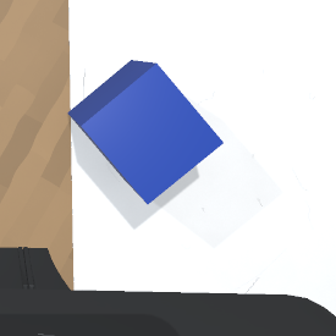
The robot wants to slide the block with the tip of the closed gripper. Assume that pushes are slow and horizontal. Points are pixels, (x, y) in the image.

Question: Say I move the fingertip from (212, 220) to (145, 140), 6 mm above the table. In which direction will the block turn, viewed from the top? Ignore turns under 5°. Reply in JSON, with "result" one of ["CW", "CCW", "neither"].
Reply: {"result": "neither"}
